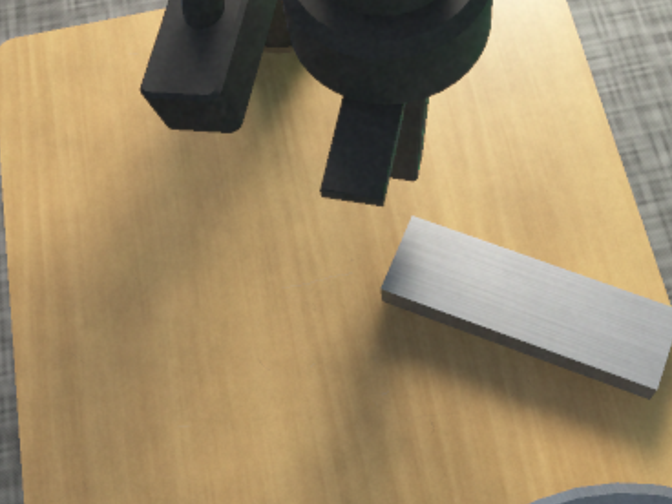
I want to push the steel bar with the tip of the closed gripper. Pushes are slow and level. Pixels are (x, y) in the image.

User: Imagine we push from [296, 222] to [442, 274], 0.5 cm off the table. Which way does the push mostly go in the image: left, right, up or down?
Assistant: right

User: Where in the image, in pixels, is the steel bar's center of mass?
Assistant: [528, 305]

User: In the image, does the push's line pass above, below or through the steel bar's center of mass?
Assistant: Through it

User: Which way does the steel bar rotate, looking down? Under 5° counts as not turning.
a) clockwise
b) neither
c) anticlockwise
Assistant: b
